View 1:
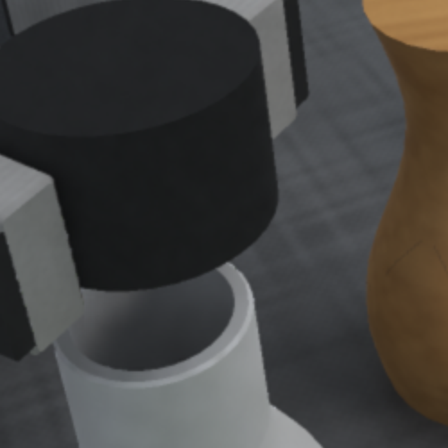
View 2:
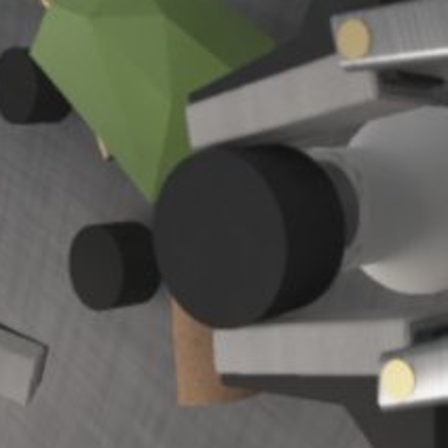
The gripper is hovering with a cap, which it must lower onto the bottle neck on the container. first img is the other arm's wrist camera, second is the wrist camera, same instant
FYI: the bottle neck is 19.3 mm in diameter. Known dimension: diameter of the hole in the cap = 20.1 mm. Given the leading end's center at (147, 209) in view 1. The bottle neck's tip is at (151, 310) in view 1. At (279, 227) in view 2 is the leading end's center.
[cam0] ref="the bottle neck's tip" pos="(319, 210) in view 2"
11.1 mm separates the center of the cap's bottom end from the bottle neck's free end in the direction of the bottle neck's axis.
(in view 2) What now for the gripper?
Swing the cap's tail end 3° toward the top of the picture, pivoting on its leading end. Shift the cap 1.8 mm toward the top of the picture. Then guide it straight on.
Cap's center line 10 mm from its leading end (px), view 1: (130, 117)
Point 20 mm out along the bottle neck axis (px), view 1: (117, 140)
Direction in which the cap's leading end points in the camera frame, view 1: [0.09, 0.87, 0.48]
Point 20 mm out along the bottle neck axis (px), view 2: (241, 219)
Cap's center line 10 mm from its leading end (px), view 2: (240, 235)
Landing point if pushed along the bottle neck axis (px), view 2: (320, 222)
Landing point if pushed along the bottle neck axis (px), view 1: (164, 299)
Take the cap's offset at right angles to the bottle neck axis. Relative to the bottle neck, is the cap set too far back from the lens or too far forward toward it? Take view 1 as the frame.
Too far back from the lens, 1.1 mm.
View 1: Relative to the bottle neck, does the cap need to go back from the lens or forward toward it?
Forward toward the lens, 1.1 mm.
